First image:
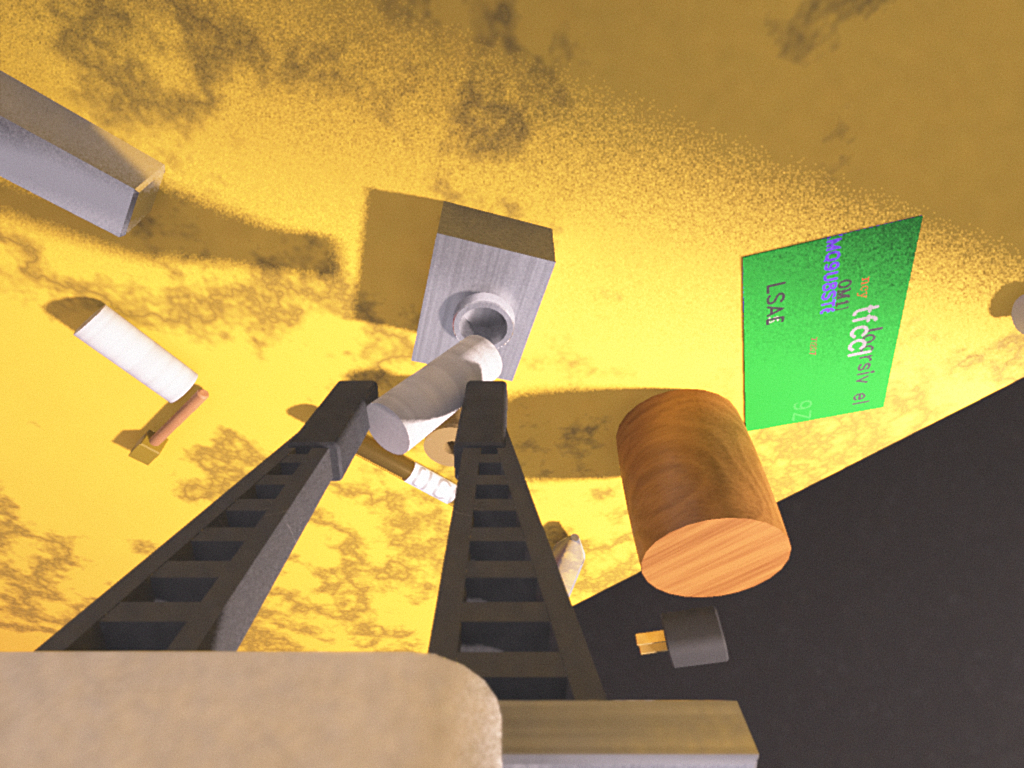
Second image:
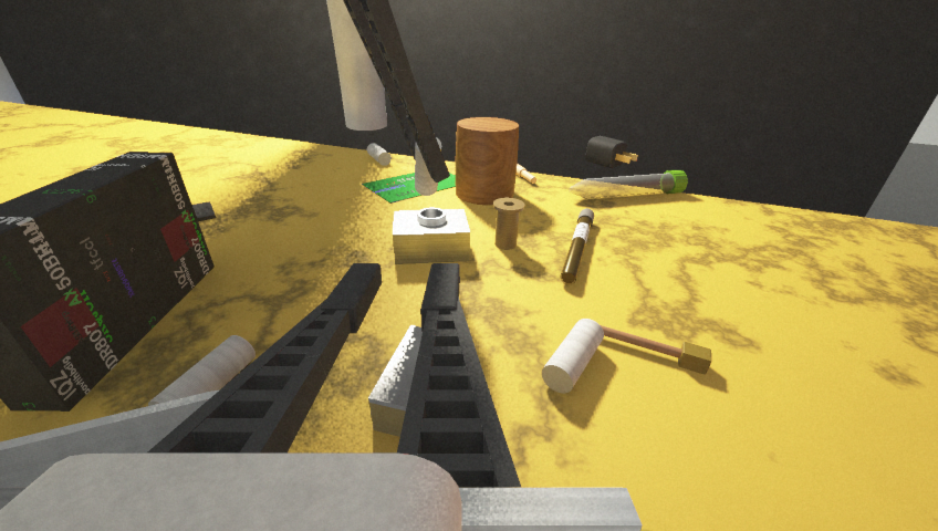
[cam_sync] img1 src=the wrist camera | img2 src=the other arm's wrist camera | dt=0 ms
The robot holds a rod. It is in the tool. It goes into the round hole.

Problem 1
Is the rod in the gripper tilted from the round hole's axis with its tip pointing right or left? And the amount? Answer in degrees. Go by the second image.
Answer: 3.2° left
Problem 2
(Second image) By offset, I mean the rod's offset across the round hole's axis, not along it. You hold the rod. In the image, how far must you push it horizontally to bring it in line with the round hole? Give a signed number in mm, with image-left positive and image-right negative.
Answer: -3.0 mm
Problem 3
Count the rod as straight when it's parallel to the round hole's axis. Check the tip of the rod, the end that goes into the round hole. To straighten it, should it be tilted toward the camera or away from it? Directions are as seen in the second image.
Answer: Toward the camera
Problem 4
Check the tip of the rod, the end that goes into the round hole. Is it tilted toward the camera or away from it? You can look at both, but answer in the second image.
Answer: Away from it
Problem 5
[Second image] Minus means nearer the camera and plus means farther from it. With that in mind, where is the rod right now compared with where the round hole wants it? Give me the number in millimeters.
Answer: -0.8 mm
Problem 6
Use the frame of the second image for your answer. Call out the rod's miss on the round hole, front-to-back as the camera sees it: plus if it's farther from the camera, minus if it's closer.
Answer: -0.8 mm
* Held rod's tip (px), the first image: (480, 358)
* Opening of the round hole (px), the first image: (483, 327)
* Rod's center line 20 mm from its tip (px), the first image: (435, 392)
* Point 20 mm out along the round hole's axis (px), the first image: (480, 369)
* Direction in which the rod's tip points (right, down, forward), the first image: [0.55, -0.47, 0.69]
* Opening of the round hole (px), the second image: (431, 213)
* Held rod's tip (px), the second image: (426, 186)
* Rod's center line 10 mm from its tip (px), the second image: (426, 176)
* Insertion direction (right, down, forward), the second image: [-0.02, 0.85, 0.53]
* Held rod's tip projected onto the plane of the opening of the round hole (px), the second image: (427, 213)
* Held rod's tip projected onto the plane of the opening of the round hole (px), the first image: (483, 319)
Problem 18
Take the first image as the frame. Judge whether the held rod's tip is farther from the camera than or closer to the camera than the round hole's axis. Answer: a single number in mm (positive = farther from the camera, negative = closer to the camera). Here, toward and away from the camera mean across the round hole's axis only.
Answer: -3.1
